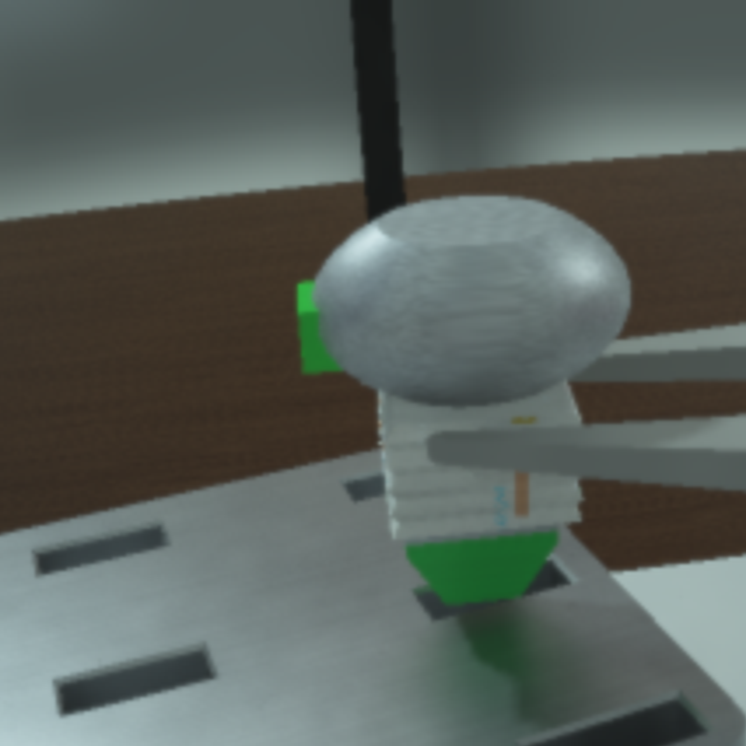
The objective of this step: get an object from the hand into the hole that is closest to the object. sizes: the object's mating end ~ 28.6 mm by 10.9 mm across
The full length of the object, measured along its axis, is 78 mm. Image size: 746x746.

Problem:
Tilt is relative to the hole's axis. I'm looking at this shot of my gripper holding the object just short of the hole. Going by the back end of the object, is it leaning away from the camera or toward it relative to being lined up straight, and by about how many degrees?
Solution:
Toward the camera, 7°
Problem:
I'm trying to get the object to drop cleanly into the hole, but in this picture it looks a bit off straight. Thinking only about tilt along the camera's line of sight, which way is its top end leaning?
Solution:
Toward the camera
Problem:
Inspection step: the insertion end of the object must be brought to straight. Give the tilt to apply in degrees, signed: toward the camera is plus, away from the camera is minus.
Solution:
7°
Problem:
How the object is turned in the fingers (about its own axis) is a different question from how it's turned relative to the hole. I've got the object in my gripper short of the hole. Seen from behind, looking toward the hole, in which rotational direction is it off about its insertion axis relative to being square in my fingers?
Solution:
Counter-clockwise
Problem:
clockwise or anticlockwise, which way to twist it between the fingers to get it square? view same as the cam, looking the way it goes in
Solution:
clockwise
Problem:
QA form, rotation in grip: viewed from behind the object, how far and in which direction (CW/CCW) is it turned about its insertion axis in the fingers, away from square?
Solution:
19° CCW
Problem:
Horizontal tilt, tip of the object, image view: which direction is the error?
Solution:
Left
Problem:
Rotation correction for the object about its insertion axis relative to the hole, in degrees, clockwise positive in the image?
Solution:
-14
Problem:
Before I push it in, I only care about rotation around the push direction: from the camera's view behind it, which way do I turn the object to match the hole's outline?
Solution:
Counterclockwise
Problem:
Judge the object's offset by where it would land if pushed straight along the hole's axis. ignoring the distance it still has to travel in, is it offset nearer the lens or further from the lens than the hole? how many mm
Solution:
nearer the lens, 6.6 mm
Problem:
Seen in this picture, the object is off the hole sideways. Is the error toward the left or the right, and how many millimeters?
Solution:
Toward the left, 2.7 mm
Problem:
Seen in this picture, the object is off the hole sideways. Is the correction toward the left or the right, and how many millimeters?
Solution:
Toward the right, 2.7 mm
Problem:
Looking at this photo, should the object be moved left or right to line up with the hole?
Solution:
It should be moved right.
